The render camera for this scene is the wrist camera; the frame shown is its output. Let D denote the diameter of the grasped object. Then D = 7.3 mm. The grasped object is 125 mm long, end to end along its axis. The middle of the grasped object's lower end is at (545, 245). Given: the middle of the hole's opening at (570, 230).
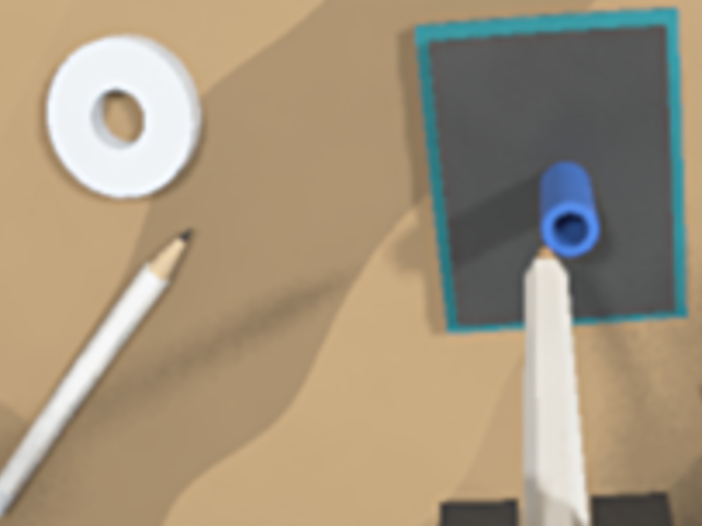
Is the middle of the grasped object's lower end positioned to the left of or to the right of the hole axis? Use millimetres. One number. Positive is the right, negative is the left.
-5.2
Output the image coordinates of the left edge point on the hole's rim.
(550, 231)
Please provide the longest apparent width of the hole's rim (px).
39 px
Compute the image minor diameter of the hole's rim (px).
36 px
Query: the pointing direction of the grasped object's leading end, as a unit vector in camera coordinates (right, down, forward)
[-0.04, -0.34, 0.94]
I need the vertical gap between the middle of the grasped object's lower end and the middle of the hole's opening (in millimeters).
8.9 mm
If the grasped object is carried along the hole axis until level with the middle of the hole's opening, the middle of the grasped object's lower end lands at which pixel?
(544, 230)
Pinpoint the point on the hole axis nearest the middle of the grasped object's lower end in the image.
(571, 244)
